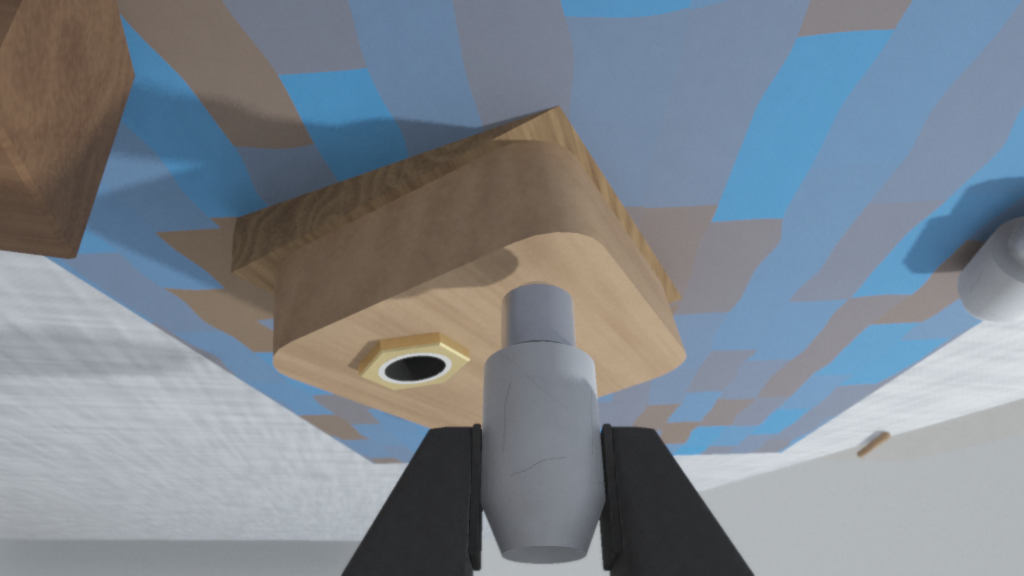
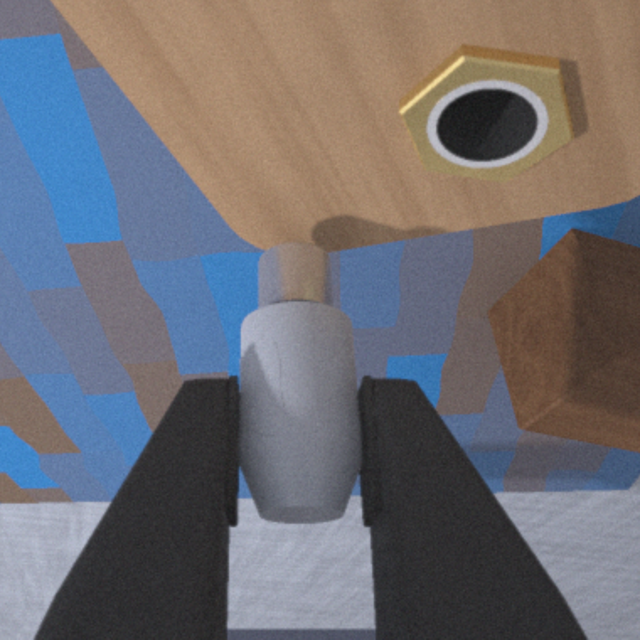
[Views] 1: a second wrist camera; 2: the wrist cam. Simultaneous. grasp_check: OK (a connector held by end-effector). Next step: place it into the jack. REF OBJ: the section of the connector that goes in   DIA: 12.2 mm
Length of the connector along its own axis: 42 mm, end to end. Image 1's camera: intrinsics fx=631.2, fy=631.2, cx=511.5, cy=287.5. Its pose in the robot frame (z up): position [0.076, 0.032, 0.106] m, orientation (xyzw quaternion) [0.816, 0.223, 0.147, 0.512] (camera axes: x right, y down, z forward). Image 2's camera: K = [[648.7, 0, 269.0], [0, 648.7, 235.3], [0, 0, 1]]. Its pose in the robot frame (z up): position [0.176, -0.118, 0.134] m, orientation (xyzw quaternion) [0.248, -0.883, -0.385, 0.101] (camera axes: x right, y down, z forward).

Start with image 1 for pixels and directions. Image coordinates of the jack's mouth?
(415,368)
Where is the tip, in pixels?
(537,295)
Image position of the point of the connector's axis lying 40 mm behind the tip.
(543,541)
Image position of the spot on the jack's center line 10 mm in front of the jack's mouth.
(420,413)
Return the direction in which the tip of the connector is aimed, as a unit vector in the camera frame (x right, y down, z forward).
[0.00, -0.83, 0.56]
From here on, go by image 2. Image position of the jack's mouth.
(485,126)
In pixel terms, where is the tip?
(294,253)
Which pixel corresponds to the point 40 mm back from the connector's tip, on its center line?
(301,501)
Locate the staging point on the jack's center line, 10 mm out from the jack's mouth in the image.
(488,180)
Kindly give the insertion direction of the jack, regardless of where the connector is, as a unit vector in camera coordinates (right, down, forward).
[0.17, -0.77, 0.61]
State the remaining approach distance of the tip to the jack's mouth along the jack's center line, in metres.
0.0034 m
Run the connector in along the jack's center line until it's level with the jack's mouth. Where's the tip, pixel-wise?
(297,238)
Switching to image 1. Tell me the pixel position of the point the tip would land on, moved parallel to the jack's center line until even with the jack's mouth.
(533,278)
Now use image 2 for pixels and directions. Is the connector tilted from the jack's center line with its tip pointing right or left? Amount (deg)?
Left, 10°
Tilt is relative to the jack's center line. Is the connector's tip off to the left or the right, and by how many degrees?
The left, 10°
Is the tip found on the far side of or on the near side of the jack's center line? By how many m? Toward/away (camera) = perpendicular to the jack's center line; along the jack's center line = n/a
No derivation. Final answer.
Far side, 0.0279 m
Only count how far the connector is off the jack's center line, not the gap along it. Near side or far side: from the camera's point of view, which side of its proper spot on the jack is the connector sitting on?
Far side
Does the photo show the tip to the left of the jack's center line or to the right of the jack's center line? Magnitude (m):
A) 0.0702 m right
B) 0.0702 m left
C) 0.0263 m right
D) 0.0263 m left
D
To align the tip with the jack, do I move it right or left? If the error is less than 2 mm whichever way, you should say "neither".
Right
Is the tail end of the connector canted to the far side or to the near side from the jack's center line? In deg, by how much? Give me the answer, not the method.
Far side, 5°
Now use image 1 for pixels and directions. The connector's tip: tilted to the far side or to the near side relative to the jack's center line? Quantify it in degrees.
Far side, 4°
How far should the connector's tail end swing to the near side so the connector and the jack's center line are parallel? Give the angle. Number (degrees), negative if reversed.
-4
